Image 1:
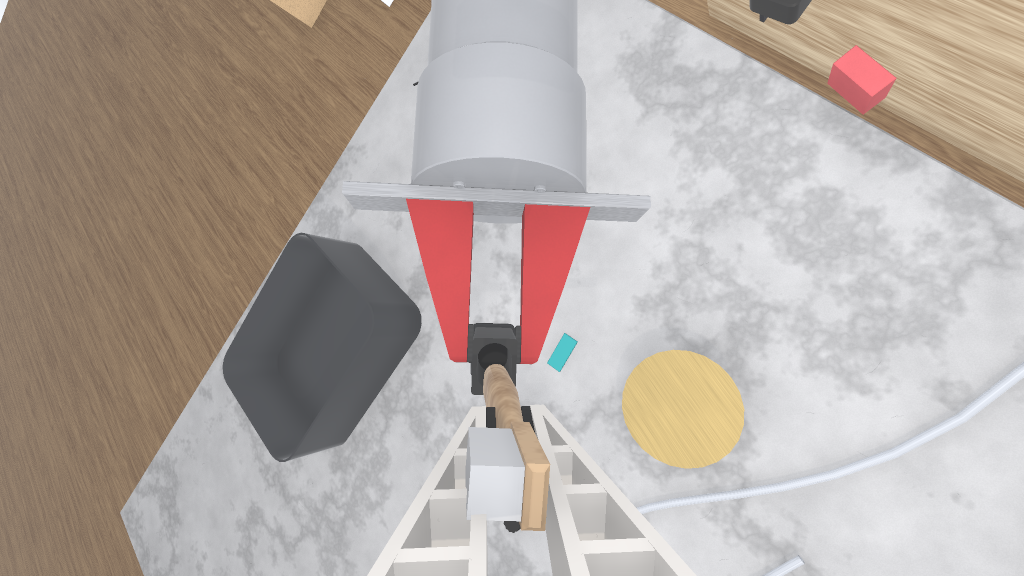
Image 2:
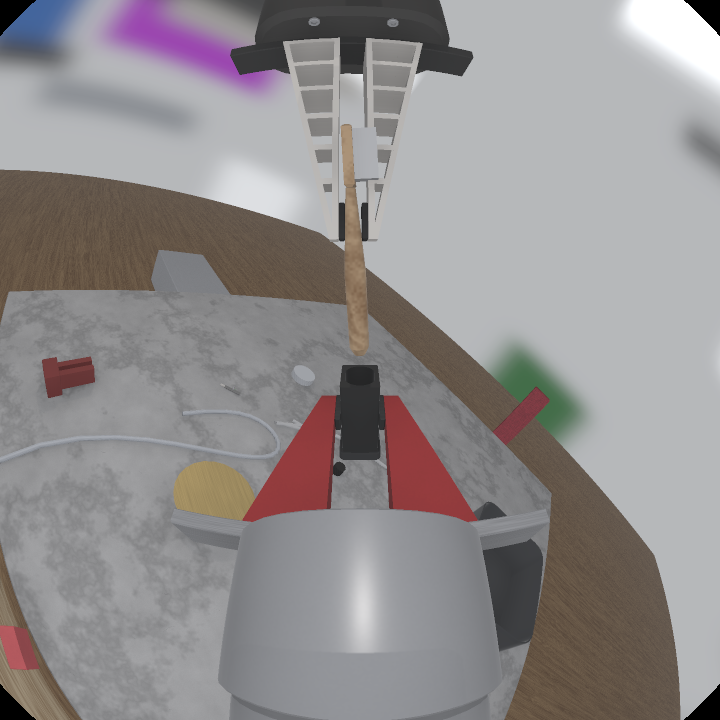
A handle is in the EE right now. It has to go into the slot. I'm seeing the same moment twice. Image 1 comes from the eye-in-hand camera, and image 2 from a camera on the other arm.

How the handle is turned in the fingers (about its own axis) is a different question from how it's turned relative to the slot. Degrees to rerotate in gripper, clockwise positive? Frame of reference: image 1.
-5°
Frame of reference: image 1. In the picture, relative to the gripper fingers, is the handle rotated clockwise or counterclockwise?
It's rotated clockwise.
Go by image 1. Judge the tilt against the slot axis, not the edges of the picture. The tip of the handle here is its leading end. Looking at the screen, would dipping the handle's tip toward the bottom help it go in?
No
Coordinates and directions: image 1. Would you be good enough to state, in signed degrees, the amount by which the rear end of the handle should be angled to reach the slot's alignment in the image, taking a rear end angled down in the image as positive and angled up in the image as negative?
+2°
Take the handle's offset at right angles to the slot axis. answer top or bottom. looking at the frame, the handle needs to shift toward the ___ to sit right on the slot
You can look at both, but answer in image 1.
top
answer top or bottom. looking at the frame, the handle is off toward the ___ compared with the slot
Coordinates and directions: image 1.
bottom
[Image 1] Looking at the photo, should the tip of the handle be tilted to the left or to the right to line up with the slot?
To the right.
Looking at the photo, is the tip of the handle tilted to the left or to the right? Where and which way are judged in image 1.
To the left.
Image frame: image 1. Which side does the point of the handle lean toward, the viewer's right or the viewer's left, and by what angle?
The viewer's left, 3°
